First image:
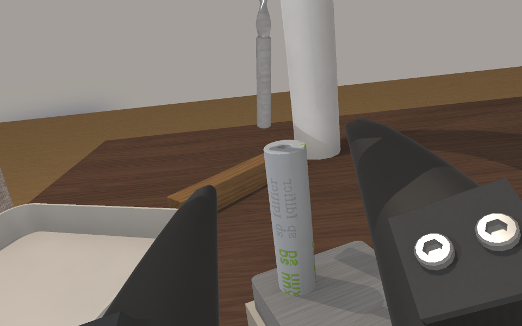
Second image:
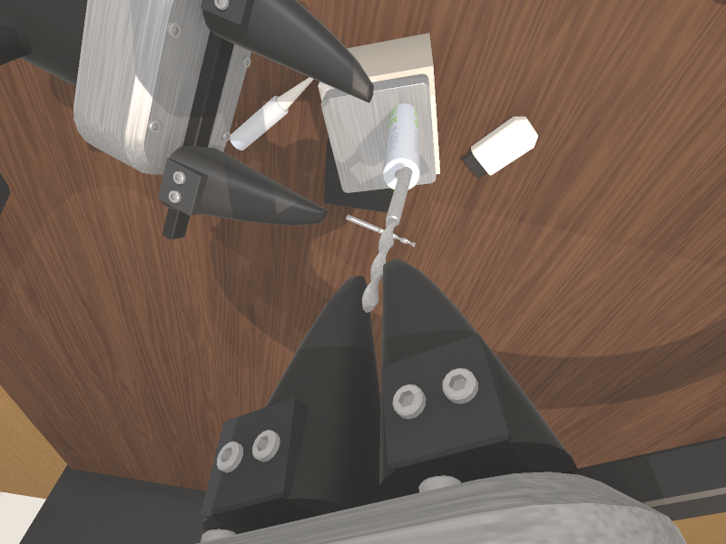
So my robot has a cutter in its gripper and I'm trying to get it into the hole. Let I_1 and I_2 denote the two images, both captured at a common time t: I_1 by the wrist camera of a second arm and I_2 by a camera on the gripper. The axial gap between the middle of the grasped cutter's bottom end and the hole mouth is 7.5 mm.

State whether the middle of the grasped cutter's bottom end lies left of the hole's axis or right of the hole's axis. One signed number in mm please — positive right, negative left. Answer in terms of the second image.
1.9
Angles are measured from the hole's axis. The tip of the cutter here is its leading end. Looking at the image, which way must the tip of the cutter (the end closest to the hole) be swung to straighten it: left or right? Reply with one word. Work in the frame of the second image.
left
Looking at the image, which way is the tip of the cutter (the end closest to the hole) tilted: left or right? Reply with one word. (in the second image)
right
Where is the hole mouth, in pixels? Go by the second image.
[401, 175]
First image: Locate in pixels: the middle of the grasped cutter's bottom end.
[263, 126]
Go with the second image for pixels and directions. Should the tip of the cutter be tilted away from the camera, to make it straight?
Yes
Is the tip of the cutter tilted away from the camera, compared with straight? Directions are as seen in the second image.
No
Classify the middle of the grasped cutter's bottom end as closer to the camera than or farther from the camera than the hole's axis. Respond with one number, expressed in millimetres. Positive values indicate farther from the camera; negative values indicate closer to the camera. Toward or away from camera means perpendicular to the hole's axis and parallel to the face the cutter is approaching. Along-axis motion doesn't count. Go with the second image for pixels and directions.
-6.0
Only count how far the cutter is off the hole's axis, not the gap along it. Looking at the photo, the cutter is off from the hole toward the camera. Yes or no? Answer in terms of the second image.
Yes
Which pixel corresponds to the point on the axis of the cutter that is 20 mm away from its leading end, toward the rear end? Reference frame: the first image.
[263, 67]
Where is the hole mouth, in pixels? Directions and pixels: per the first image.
[284, 146]
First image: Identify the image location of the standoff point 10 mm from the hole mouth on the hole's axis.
[281, 117]
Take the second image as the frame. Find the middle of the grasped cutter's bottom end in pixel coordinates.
[406, 171]
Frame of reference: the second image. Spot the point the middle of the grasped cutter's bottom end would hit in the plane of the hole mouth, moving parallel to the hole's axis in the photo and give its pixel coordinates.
[406, 161]
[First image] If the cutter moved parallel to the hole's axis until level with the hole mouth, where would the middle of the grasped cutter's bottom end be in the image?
[266, 147]
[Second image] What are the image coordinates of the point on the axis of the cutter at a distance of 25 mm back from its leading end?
[394, 213]
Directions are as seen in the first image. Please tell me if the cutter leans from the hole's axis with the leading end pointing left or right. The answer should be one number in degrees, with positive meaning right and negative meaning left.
-6
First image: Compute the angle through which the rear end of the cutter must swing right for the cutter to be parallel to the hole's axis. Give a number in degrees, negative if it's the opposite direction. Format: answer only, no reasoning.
-6
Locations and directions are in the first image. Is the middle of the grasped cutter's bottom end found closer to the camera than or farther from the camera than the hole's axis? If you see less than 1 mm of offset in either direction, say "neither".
neither
